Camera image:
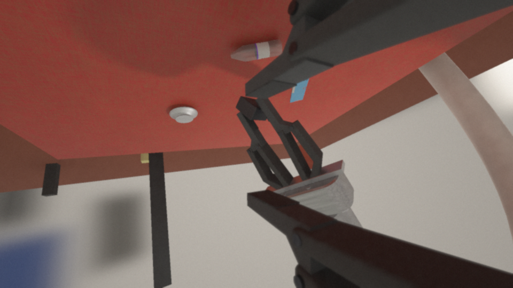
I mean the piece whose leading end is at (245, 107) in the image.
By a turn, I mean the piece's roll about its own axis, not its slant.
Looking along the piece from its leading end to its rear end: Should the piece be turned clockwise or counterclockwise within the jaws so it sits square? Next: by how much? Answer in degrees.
clockwise, 29°

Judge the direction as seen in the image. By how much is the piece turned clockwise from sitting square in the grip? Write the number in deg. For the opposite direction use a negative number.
-29

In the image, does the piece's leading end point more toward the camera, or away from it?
toward

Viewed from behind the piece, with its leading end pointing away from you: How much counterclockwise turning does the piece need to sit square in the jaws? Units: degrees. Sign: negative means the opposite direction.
+29
